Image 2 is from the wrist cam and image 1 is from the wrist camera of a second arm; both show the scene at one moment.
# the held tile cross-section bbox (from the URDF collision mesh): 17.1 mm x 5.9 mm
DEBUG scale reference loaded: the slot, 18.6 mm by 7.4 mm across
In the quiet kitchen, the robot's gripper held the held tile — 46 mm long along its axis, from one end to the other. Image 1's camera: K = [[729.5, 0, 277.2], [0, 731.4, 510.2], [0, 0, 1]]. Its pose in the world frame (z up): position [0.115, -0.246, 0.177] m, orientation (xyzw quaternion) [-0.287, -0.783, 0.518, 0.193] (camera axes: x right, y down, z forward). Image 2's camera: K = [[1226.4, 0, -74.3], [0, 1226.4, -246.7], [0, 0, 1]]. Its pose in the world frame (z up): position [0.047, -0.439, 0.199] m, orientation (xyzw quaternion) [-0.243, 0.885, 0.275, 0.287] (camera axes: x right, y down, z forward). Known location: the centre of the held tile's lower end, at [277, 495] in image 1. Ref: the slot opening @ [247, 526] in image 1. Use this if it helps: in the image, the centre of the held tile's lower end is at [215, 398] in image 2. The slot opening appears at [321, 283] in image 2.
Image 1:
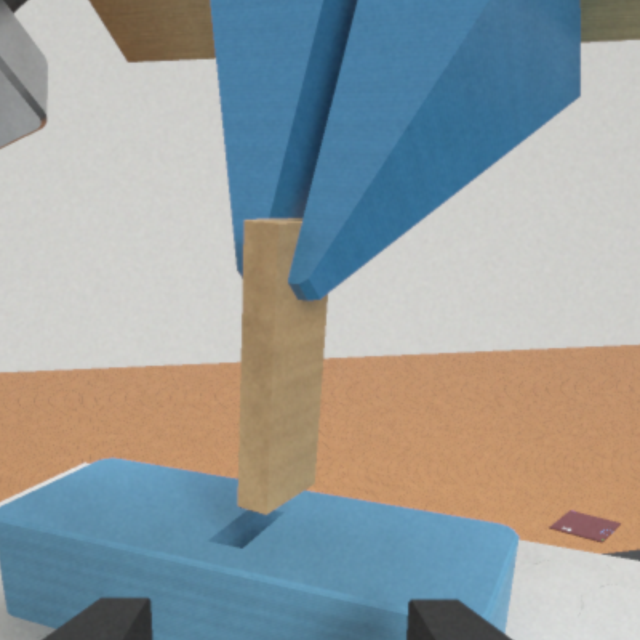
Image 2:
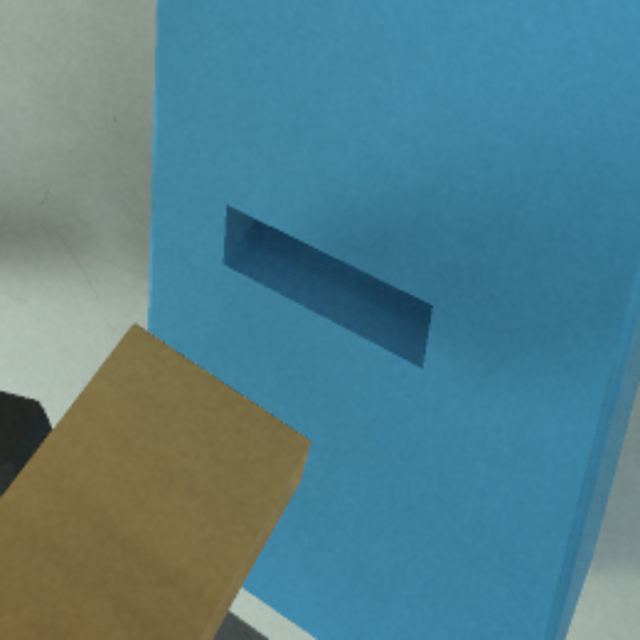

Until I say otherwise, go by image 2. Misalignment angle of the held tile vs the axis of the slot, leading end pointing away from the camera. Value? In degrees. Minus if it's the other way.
-2.4
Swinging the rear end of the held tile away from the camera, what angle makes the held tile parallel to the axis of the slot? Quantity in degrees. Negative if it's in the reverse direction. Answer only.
-2.4
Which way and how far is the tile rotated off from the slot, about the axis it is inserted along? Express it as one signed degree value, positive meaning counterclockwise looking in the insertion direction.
-6.1°
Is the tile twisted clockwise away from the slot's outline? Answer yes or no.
Yes
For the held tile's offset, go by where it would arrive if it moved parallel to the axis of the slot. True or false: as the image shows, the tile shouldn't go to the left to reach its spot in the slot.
True
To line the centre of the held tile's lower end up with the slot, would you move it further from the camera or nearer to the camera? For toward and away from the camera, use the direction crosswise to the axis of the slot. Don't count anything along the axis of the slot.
nearer
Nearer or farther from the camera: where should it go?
nearer
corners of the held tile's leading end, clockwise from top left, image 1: [237, 507], [287, 477], [314, 484], [266, 515]
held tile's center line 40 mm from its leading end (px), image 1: [289, 258]
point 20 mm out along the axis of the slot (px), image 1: [246, 425]
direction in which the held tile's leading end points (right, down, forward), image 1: [-0.04, 0.91, 0.41]
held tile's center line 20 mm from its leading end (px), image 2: [90, 588]
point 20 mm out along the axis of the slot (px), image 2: [211, 450]
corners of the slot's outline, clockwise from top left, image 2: [226, 204], [432, 305], [422, 368], [222, 264]
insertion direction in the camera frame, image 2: [0.64, -0.35, 0.68]
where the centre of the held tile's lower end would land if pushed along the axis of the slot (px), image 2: [264, 325]
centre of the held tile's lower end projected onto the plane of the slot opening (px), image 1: [277, 543]
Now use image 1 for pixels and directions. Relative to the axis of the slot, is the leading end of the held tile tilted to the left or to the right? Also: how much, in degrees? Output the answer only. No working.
left, 2.2 degrees
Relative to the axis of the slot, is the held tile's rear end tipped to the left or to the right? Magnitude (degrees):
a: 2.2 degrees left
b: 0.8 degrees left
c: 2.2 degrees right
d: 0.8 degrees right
c
